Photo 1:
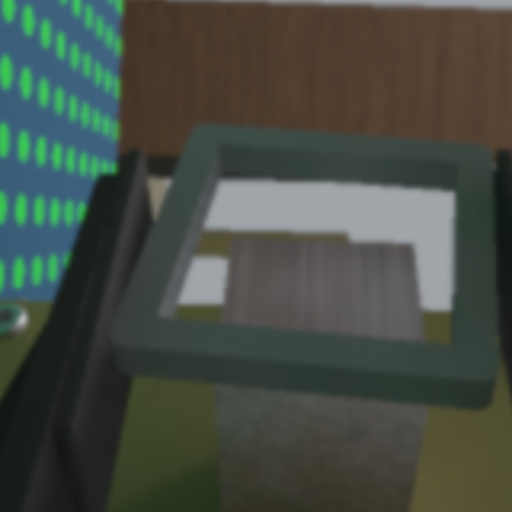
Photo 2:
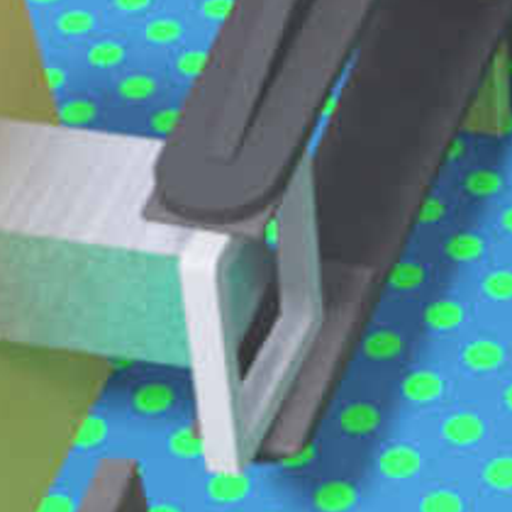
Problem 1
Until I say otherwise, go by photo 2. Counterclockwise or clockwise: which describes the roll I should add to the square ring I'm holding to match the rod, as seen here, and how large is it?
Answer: Counterclockwise, 7°.

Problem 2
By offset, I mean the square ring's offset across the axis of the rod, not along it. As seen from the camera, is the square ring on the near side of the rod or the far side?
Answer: near

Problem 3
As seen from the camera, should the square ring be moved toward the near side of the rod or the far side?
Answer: far

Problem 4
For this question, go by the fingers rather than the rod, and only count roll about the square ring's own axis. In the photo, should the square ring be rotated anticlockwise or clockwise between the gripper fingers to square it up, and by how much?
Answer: It should be rotated 7° anticlockwise between the fingers.

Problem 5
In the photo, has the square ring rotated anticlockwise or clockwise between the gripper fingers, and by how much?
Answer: It has rotated 7° clockwise between the fingers.

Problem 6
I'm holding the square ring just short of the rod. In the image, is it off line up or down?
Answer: down

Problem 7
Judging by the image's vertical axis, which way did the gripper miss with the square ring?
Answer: Down

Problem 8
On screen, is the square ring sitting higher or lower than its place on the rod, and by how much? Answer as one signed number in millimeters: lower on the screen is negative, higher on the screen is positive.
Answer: -3.3 mm
